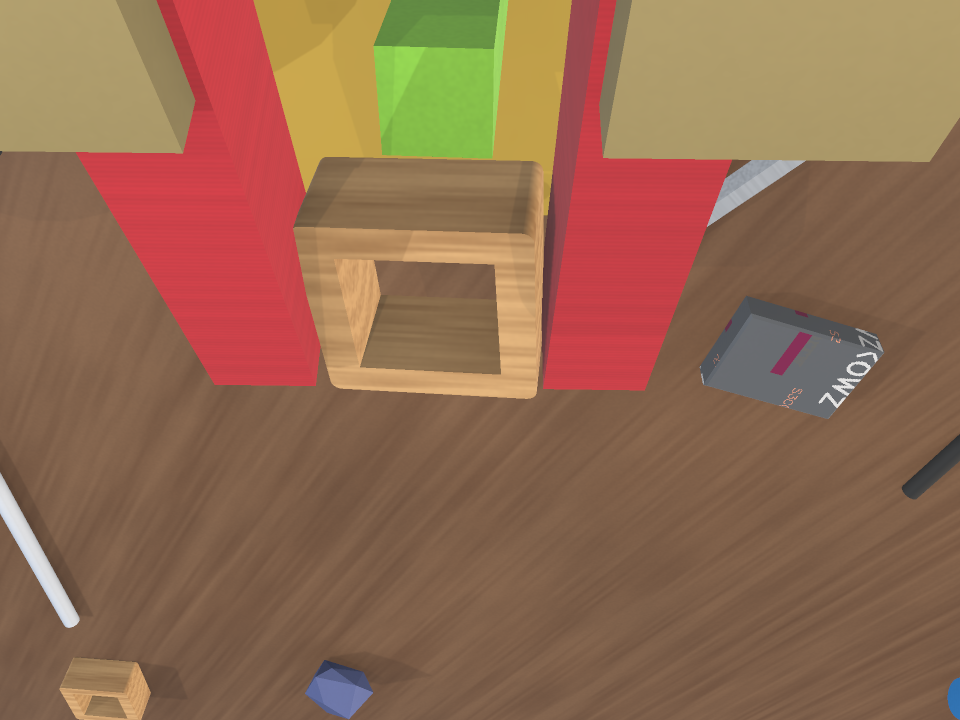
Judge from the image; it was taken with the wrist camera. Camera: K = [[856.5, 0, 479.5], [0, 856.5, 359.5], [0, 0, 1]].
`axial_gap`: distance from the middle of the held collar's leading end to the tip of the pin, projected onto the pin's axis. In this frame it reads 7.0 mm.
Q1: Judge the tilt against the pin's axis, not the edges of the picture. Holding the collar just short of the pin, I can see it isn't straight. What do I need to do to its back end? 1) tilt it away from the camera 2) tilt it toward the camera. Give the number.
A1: 2
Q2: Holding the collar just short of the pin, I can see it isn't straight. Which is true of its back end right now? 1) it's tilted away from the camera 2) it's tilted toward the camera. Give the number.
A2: 1
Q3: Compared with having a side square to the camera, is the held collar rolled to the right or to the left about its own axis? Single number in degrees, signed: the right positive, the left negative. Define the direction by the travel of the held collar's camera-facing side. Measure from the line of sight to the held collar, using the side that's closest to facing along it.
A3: -15.5
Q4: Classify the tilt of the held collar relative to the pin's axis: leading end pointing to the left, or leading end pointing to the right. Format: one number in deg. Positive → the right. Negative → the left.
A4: +2.2
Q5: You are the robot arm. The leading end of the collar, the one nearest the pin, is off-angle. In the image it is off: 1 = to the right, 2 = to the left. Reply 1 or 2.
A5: 1
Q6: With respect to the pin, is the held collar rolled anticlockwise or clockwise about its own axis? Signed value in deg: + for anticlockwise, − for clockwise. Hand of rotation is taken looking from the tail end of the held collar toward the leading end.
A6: +3.0
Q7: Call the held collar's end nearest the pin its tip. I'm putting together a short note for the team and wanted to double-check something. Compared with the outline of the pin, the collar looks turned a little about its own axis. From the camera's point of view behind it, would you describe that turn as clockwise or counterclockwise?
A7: Counterclockwise
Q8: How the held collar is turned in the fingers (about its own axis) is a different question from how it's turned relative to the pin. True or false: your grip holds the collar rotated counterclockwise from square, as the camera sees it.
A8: True
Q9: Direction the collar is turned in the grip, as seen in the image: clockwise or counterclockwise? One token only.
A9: counterclockwise
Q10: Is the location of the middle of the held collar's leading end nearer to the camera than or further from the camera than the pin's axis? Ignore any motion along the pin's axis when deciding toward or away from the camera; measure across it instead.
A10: further
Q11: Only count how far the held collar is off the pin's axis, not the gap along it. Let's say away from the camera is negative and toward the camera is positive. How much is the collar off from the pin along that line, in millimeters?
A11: -13.8 mm
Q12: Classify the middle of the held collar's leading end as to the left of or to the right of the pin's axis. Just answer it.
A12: right
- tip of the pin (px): [435, 104]
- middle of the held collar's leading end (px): [439, 246]
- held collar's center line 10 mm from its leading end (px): [425, 305]
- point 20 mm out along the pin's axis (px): [414, 197]
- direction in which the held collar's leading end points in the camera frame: [0.12, -0.73, 0.67]
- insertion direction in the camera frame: [0.06, -0.66, 0.75]
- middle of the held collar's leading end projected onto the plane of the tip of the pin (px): [444, 213]
